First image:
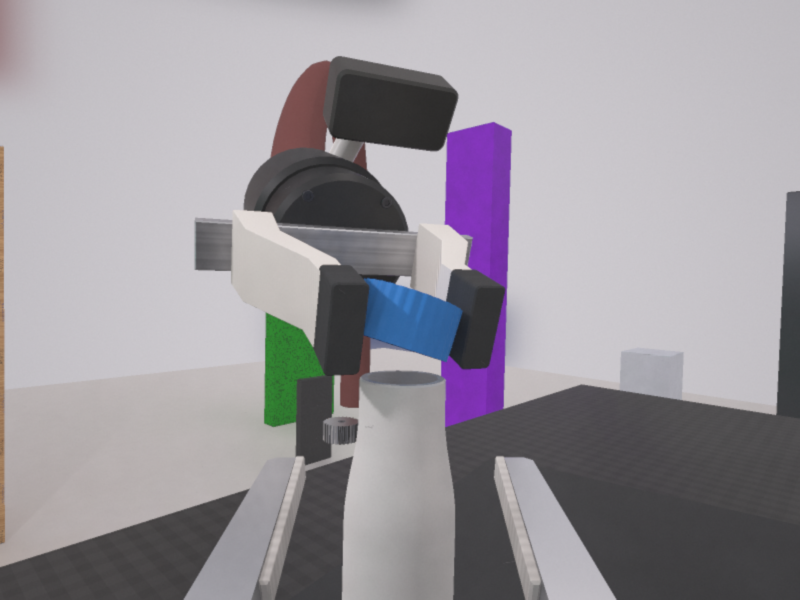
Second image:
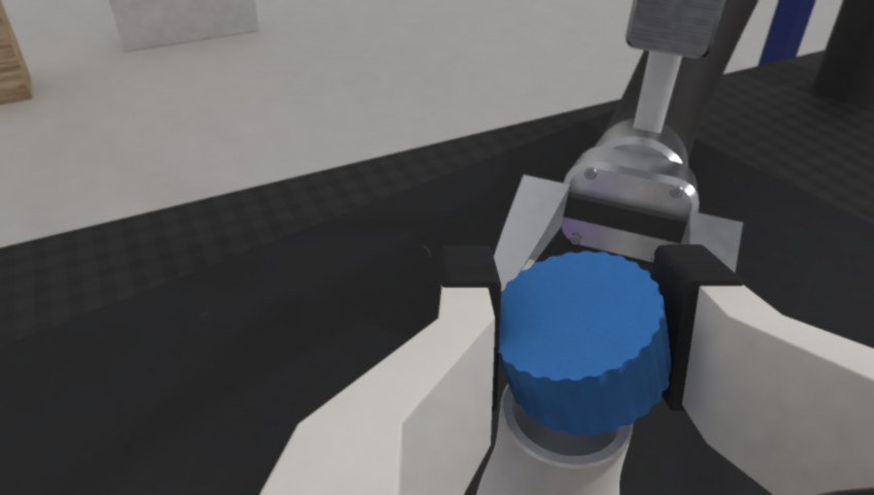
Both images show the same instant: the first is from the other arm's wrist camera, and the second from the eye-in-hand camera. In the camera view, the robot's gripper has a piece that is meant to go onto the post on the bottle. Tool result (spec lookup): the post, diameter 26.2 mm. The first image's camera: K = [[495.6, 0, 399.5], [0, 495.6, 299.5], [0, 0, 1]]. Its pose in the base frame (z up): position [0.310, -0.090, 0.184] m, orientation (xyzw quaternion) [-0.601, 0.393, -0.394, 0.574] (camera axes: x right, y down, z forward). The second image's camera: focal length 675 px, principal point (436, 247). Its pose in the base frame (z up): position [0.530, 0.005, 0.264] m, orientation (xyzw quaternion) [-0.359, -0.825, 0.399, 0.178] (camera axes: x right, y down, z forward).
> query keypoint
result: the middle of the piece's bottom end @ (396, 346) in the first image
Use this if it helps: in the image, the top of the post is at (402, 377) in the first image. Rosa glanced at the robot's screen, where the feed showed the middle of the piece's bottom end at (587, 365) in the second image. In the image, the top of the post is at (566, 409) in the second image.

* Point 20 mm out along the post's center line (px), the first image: (404, 311)
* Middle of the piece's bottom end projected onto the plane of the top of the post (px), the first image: (395, 379)

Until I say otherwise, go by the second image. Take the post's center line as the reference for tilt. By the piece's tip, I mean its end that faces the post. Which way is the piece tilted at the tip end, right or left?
Right

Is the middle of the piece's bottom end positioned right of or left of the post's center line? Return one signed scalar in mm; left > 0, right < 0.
-2.2

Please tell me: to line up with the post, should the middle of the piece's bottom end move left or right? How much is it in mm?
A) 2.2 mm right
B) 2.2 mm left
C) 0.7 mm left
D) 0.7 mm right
B
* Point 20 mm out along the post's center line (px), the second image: (580, 339)
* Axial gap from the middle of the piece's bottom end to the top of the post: 10.0 mm

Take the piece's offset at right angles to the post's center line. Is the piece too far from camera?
Yes
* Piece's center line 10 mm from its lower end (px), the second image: (578, 331)

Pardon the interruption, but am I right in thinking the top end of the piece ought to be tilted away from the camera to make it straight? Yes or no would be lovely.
Yes

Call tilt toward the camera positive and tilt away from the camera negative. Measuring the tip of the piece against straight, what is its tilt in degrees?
-7.0°

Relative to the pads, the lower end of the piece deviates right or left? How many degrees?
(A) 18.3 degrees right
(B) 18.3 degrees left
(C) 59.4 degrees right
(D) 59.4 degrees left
A
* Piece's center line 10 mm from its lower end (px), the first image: (406, 314)
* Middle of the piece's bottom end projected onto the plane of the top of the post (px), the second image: (580, 399)

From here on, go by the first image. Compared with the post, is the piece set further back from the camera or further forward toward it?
Further forward

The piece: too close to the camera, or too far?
Too close

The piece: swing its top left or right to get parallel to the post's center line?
Left
